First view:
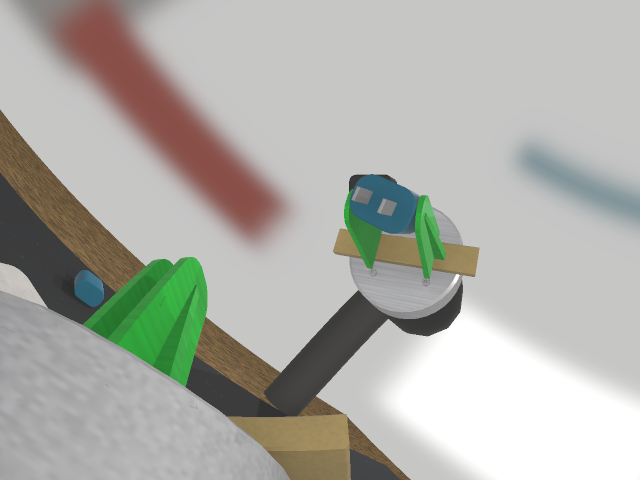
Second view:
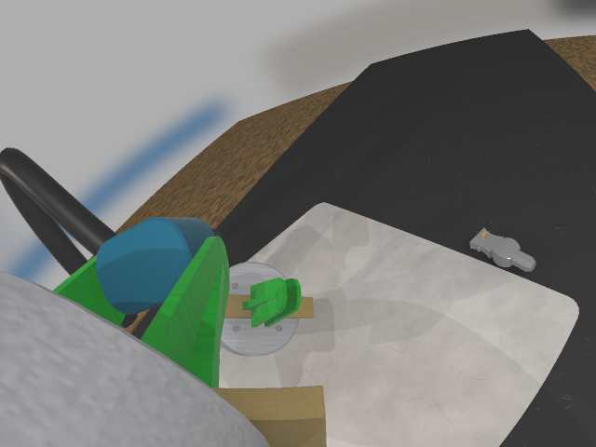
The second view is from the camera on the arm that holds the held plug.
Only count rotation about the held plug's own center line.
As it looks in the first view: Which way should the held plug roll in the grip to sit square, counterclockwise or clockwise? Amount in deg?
19° counterclockwise

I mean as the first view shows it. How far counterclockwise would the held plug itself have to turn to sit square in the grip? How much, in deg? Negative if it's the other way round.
+19

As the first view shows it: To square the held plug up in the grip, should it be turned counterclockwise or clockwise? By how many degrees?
19° counterclockwise
